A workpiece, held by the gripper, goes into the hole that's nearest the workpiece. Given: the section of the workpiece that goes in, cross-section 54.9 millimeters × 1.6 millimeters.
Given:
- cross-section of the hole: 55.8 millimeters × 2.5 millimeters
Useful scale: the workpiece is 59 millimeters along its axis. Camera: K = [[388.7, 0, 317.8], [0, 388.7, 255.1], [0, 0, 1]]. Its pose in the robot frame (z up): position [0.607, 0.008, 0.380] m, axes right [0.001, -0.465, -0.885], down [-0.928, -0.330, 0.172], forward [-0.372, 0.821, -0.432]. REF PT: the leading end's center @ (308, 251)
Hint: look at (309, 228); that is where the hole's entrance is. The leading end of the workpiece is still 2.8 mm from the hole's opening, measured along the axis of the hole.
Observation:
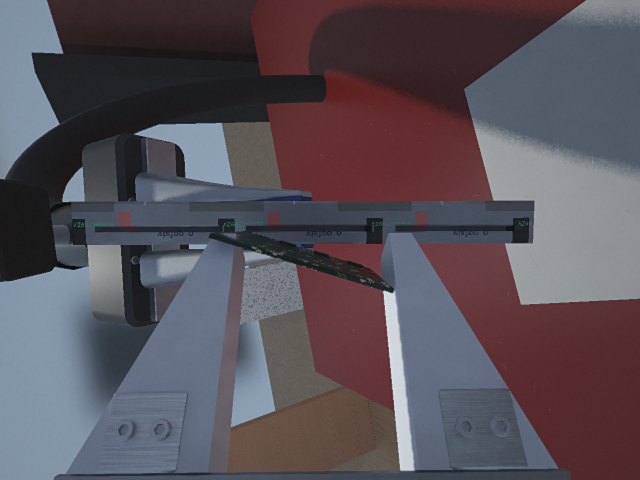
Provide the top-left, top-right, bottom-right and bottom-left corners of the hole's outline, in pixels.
(245, 226), (372, 225), (372, 231), (245, 231)
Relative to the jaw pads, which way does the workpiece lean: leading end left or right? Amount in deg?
right, 1 degree
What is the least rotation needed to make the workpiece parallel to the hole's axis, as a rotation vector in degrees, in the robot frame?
[1, 0, 0]
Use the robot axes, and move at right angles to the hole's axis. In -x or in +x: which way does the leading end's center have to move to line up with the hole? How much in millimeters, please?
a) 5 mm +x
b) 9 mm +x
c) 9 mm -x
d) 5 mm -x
b
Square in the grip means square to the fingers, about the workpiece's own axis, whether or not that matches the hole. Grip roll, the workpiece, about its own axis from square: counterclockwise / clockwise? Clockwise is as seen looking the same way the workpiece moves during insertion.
clockwise
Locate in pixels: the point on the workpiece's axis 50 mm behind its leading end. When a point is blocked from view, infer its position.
(303, 260)
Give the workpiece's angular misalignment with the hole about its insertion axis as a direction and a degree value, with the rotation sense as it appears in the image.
clockwise 17 deg
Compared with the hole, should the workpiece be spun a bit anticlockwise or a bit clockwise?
anticlockwise
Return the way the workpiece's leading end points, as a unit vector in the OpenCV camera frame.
[0.01, -0.07, 1.00]
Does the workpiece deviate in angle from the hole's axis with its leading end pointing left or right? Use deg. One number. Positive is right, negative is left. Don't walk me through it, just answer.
+1
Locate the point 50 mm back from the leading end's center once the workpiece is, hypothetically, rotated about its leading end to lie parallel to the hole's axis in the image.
(306, 260)
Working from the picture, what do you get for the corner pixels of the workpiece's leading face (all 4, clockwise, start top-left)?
(250, 231), (367, 267), (366, 270), (248, 235)
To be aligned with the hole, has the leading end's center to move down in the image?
no
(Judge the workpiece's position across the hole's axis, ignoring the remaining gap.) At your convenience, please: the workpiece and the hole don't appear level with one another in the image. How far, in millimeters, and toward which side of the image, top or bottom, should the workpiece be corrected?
Toward the top, 10 mm
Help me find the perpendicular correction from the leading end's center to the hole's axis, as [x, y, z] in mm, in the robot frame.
[9.3, 2.4, -1.8]
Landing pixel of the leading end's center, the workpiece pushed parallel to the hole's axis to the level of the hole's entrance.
(308, 250)
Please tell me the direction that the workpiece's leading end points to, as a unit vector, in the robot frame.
[-0.31, 0.84, -0.45]
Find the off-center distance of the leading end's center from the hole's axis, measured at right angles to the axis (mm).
10 mm
